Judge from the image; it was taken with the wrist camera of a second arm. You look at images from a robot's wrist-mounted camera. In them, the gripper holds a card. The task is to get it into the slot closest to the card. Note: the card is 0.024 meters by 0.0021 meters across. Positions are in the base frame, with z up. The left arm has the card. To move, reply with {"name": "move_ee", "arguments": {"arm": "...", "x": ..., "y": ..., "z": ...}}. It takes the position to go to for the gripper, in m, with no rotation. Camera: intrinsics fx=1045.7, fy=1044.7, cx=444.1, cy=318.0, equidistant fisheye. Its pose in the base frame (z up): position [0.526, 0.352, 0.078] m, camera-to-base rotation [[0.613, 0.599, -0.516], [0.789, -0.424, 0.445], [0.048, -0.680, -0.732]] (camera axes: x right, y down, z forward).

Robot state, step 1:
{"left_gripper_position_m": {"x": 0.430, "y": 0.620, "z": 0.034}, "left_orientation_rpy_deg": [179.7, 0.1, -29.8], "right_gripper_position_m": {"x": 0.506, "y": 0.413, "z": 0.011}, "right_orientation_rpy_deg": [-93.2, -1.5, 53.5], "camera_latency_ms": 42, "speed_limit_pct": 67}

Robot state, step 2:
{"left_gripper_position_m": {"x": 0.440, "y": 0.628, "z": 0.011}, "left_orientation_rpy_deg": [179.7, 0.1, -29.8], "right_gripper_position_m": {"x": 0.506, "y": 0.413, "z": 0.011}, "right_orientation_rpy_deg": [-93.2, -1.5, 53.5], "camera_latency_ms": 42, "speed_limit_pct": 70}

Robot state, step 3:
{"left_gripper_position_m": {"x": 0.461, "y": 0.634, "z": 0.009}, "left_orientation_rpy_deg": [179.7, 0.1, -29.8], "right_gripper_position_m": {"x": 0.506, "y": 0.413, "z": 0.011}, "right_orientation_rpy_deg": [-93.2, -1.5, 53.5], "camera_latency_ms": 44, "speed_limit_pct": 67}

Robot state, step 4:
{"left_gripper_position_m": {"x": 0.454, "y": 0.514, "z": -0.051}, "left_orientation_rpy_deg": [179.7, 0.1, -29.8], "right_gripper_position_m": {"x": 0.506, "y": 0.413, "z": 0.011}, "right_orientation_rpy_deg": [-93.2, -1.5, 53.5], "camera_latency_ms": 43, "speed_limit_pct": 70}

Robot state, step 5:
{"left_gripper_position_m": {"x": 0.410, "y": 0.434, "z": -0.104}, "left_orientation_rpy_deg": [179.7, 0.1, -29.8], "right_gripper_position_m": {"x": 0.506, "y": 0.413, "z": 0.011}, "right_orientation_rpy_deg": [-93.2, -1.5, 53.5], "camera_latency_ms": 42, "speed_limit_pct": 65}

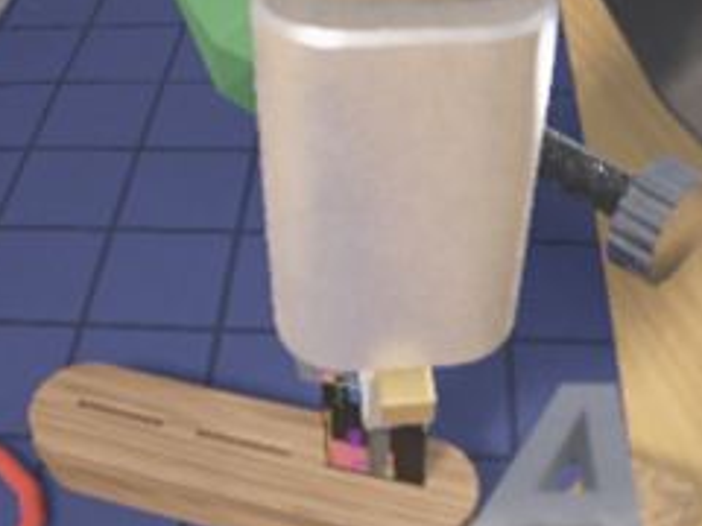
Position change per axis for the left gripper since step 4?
{"x": -0.044, "y": -0.080, "z": -0.053}
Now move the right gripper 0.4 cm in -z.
{"name": "move_ee", "arguments": {"arm": "right", "x": 0.506, "y": 0.413, "z": 0.007}}
